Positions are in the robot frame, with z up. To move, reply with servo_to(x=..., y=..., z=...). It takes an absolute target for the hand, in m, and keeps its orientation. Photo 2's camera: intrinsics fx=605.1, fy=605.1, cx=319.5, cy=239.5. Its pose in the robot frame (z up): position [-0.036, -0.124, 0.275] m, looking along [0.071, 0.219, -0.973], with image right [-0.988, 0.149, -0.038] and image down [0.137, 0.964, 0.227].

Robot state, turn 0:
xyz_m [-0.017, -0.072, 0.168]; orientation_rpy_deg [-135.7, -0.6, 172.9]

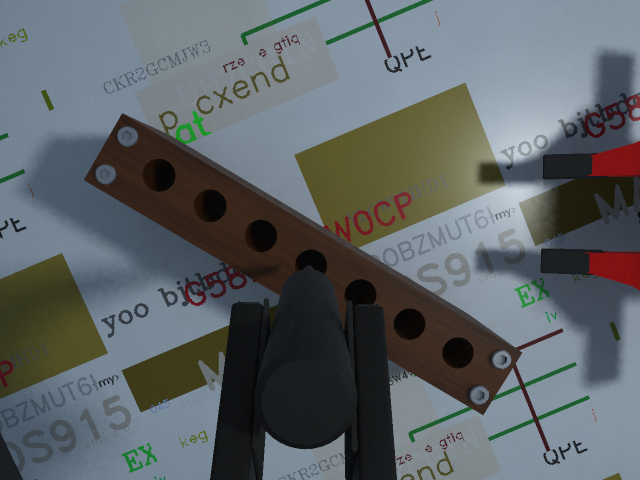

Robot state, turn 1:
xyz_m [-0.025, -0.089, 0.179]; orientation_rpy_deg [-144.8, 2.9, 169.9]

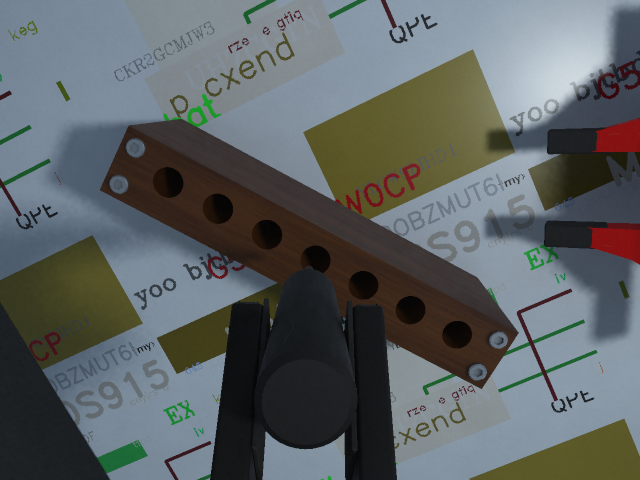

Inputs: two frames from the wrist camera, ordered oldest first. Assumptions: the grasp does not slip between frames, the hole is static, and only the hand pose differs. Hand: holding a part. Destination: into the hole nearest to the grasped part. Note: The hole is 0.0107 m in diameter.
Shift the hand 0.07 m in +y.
servo_to(x=-0.025, y=-0.019, z=0.179)
